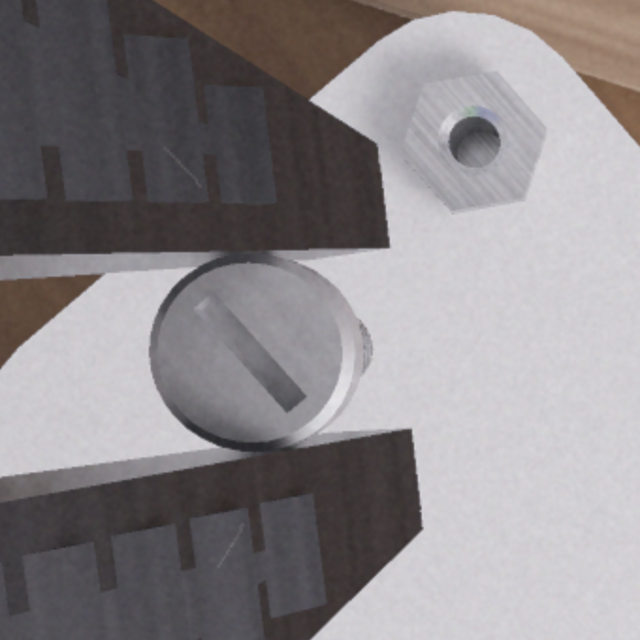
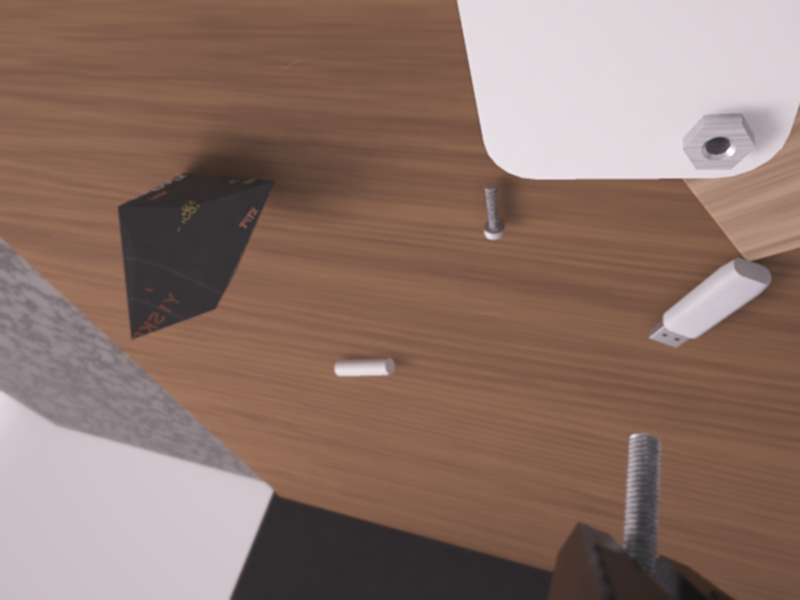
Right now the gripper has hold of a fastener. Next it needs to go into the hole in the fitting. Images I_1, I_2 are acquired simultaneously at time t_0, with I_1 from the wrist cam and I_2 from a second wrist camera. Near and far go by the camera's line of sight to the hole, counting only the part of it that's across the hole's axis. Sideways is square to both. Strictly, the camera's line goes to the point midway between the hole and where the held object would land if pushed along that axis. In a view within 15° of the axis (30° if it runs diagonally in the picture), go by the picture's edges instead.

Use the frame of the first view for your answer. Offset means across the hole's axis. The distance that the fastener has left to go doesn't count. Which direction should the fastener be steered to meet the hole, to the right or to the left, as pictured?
It should be steered to the right.

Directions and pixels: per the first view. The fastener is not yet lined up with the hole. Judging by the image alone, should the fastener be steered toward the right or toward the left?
Toward the right

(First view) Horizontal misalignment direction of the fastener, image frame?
left

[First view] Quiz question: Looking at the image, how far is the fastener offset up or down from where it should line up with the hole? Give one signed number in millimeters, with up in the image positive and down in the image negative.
-18.5 mm
